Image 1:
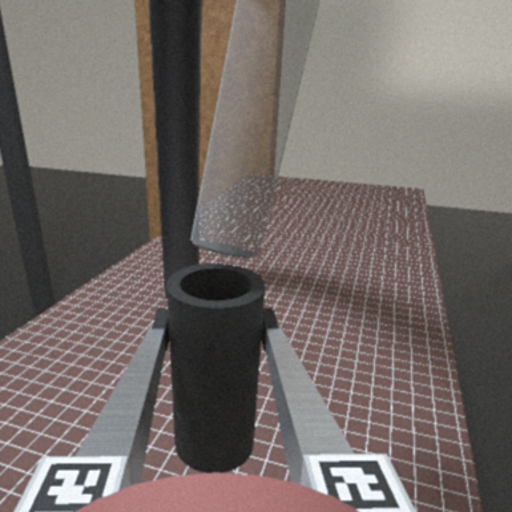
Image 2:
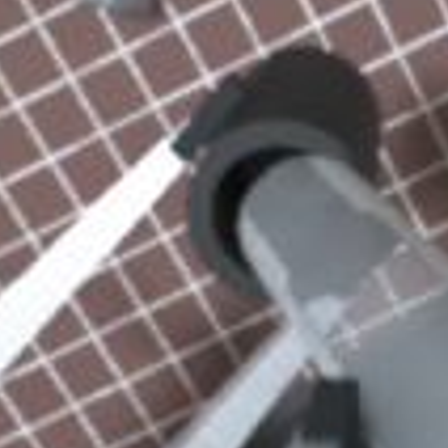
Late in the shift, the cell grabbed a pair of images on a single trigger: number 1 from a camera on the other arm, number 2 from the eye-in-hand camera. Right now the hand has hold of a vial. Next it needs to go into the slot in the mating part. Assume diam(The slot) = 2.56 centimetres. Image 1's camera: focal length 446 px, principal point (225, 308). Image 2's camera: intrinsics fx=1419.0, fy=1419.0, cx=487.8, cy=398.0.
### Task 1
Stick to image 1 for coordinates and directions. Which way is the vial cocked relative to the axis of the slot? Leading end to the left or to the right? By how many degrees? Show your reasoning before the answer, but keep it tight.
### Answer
Leading end at (224, 248)
50 mm back along its center line: (257, 95)
If it were straight, that would be at (228, 90)
The difference has a component of 31.3 px to the right
At about 3.27 px/mm, that's 31.3 / 3.27 = 9.6 mm
Its tail end leans asin(9.6 / 50) = 11° that way, so its leading end points to the left
Answer: 11 degrees left
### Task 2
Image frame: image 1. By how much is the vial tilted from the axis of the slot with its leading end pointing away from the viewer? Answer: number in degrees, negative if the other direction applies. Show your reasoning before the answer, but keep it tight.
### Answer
If it were straight, the vial would be seen about 68° from end-on
It's seen about 80° from end-on
Its tail end leans 80 - 68 = 12° away from the viewer, so its leading end points toward the viewer
Answer: -12
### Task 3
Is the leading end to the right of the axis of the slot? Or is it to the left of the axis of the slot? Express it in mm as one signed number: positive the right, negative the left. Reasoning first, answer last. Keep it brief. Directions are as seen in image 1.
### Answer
Leading end at (224, 248), slot at (216, 283)
Gap along the axis ≈ 11.0 mm
Pushed straight in, it lands at (224, 277)
Its miss has a component of 8.0 px to the right
Scale that way ≈ 2.8 px/mm
Offset = 8.0 / 2.8 = 2.9 mm
Answer: +2.9
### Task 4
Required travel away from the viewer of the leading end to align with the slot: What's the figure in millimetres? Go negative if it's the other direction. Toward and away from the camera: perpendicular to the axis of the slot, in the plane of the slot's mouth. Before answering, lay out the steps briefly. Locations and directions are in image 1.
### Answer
Image 1: leading end at (224, 248), slot at (216, 283)
Image 2: leading end at (308, 223), slot at (281, 215)
Let g be the gap along the axis, d the offset away from image 1's camera, and s the offset to the right in image 1
s ≈ 2.9 mm
In image 1 it looks 12.1 mm out along the axis: 0.89 g + 0.45 d = 12.1
In image 2 it looks 0.1 mm out along the axis: 0.29 g - 0.85 d + 0.44 s = 0.1
Solving: g = 11.0 mm, d = 5.1 mm
Answer: -5.1
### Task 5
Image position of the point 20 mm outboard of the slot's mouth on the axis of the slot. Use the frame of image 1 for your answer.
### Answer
(216, 229)
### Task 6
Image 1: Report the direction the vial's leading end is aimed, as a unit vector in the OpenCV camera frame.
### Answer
[-0.21, 0.93, 0.30]
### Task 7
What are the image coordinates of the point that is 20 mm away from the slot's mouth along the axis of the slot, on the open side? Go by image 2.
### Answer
(272, 248)
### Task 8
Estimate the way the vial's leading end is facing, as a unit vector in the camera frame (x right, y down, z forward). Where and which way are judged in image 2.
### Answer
[-0.33, -0.37, 0.87]
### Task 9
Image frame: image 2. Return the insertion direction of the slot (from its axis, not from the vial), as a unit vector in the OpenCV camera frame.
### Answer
[-0.06, -0.40, 0.92]
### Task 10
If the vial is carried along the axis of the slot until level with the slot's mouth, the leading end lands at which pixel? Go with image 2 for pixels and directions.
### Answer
(312, 206)
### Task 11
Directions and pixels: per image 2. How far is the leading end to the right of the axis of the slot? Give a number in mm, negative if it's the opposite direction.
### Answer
+5.0
